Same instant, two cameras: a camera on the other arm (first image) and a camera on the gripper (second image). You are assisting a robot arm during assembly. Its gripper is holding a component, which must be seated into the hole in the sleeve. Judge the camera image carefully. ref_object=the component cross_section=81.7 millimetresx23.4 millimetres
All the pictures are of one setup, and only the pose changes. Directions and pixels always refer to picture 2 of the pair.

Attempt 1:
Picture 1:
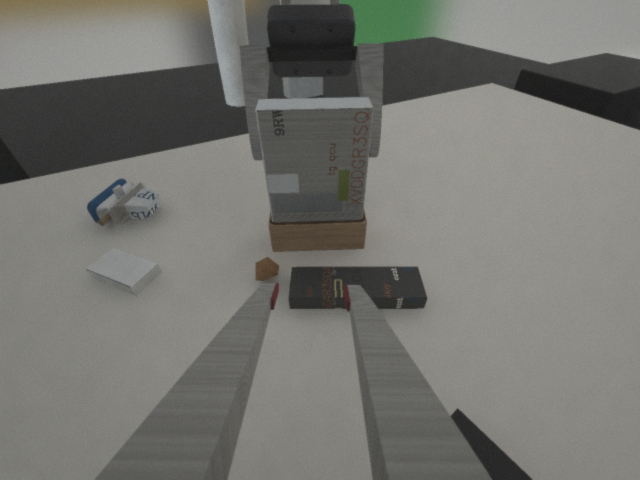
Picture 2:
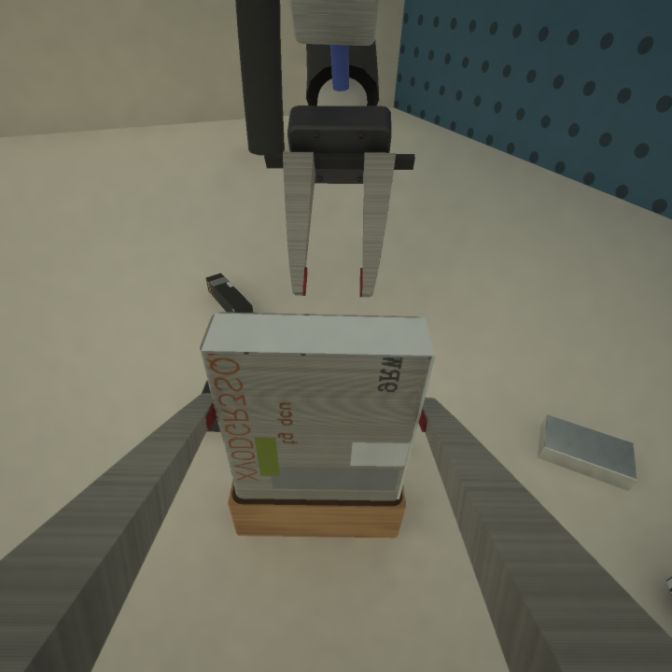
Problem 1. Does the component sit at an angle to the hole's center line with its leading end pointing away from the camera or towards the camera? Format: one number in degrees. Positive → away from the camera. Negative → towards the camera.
0

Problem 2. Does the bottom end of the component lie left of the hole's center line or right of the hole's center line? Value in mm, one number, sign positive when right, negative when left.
0.0

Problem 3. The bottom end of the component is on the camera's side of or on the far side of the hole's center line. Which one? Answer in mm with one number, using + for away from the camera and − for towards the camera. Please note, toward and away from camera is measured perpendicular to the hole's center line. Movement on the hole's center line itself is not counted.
0.0

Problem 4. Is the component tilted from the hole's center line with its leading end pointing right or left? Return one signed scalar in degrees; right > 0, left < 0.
0
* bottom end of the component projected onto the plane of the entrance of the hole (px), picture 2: (318, 479)

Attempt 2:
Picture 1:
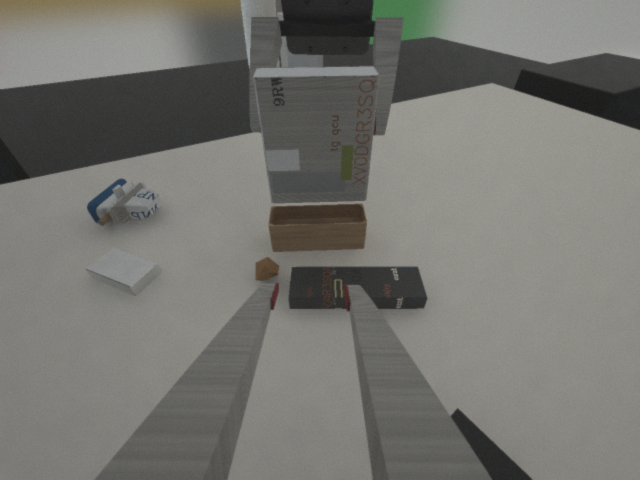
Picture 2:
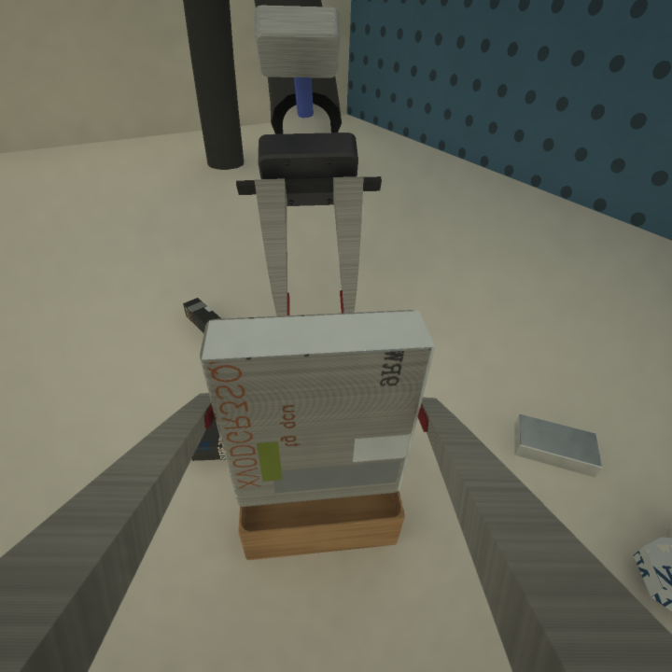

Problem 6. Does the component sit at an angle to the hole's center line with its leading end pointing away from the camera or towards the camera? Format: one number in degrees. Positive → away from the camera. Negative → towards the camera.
0

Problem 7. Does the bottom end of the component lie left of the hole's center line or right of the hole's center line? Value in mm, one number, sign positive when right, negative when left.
-1.7

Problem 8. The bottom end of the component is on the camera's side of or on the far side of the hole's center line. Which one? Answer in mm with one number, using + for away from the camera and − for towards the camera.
-0.1

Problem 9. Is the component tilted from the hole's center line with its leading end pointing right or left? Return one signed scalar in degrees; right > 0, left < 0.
0
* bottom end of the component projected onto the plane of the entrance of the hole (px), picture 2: (318, 499)

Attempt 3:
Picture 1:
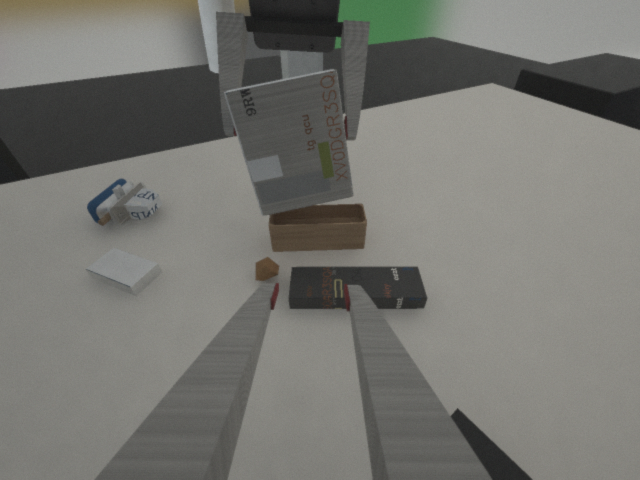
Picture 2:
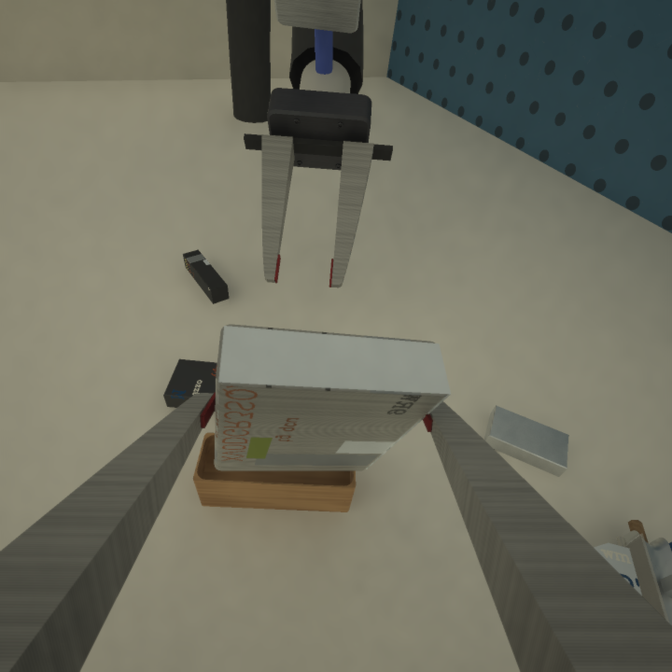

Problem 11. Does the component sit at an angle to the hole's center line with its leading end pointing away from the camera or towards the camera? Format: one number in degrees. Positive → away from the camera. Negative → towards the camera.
12

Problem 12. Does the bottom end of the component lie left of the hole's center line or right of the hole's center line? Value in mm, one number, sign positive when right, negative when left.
8.7

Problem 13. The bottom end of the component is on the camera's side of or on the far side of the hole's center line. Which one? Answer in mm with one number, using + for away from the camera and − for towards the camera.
-1.8

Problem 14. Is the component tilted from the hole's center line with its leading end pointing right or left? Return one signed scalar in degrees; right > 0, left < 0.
-8
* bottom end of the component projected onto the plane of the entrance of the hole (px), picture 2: (293, 461)
